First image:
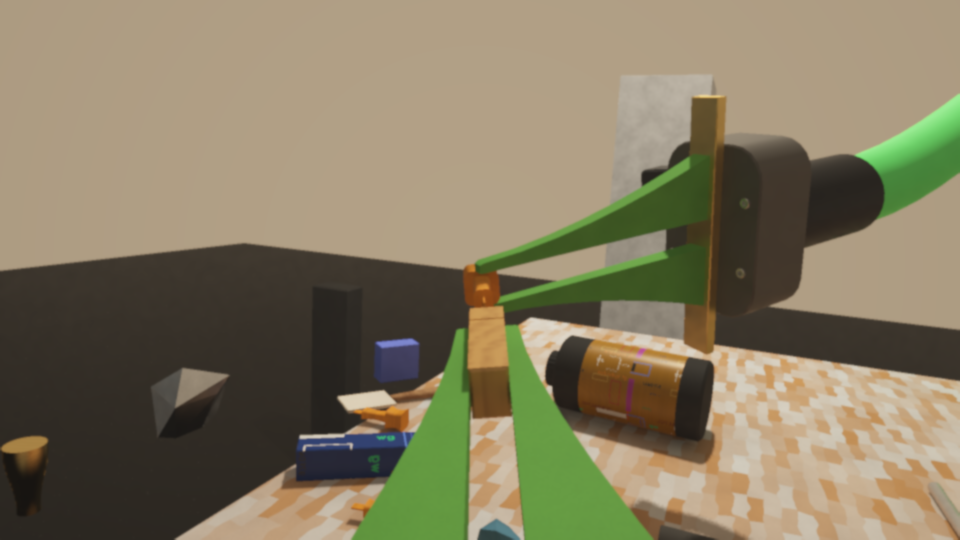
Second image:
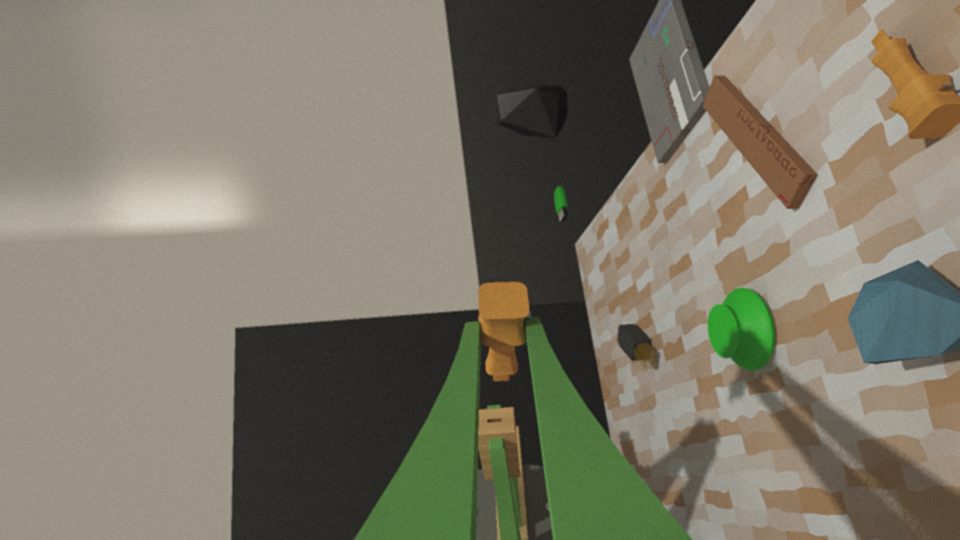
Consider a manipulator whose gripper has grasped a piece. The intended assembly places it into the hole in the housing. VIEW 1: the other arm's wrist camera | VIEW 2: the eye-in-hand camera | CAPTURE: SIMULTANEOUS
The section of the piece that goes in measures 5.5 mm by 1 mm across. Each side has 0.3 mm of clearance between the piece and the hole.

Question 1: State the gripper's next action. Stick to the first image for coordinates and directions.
Swing the piece's rear end 5° toward the viewer, pivoting on its tip. Move the piece 0.9 mm to the right and 4.3 mm toward the viewer. Then push it straight in.
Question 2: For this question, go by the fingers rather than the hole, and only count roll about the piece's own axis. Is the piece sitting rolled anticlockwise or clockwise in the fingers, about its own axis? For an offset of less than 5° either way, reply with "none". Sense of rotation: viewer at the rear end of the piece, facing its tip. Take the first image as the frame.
none
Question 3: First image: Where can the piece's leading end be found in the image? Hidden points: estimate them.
x=484, y=309
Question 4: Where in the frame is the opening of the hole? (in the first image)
x=487, y=328
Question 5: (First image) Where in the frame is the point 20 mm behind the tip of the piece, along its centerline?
x=482, y=293
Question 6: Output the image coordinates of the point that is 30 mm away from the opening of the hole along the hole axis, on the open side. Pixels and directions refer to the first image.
x=486, y=294
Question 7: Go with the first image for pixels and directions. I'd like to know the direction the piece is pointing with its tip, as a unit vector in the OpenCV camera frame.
[0.03, 0.23, -0.97]
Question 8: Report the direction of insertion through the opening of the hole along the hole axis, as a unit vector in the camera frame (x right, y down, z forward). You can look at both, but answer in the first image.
[0.00, 0.31, -0.95]
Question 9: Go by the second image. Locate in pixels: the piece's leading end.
x=501, y=379
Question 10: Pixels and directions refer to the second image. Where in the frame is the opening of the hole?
x=494, y=420
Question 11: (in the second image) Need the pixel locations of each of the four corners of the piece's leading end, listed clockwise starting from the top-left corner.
x=493, y=378, x=509, y=378, x=509, y=380, x=493, y=381
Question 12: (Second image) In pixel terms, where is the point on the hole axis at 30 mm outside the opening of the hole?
x=488, y=377
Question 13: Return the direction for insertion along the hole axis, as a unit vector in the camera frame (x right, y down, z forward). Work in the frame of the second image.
[0.09, 0.68, 0.73]
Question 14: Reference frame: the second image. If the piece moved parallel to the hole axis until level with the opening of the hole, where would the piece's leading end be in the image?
x=506, y=416
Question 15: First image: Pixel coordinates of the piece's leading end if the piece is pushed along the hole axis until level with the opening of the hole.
x=485, y=340
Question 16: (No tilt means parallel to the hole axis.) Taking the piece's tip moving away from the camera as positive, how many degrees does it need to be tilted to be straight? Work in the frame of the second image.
2°
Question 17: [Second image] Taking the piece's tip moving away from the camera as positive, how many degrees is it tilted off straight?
-2°
